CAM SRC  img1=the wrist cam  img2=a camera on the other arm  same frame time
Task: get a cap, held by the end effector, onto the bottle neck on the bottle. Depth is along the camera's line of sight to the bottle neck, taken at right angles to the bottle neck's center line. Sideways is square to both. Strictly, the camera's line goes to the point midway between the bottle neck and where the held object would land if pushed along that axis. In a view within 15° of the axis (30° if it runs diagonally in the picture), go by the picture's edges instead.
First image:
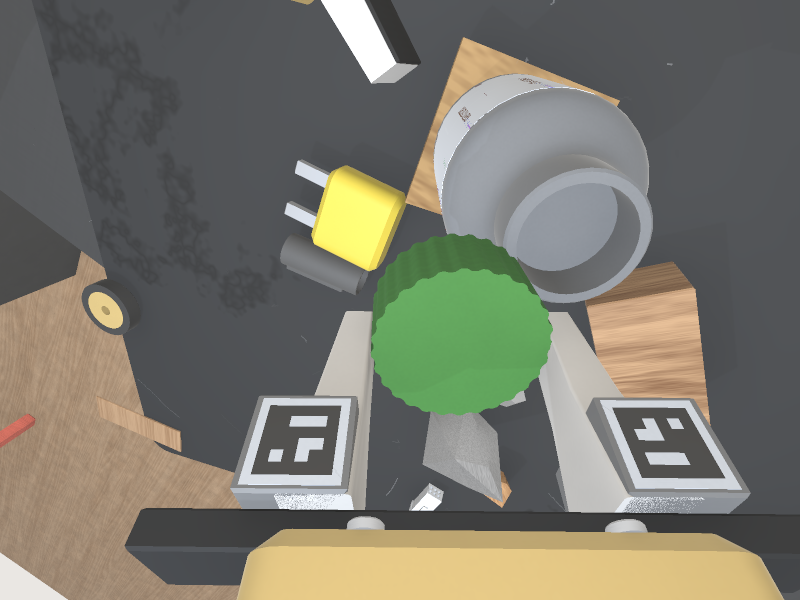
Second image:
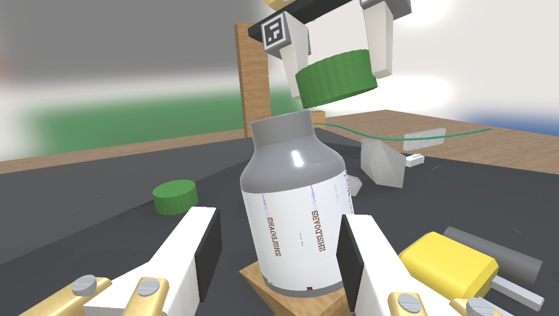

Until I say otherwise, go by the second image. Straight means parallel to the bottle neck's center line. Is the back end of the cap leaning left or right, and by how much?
Left, 2.8°
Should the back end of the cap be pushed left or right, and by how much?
Right, 2.8°
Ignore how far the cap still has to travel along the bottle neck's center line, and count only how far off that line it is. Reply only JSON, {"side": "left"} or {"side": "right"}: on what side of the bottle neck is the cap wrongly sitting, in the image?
{"side": "right"}
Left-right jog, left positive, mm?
33.4 mm
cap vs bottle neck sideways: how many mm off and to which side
33.4 mm, right
